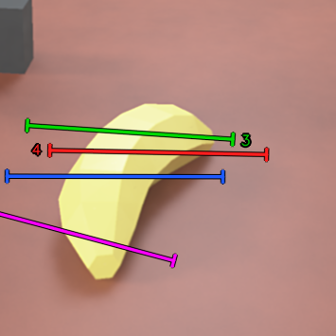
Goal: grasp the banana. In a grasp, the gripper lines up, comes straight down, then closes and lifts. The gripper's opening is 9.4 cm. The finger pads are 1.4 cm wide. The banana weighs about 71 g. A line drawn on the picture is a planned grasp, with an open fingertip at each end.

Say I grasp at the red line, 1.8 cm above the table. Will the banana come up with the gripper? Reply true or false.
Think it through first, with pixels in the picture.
Open fingertips: (49, 150) and (266, 154)
Way in: clear.
The fingers overlap it by 1.2 cm from their tips.
They meet a corner or a slope.
That's too steep for friction to hold.
Answer: false
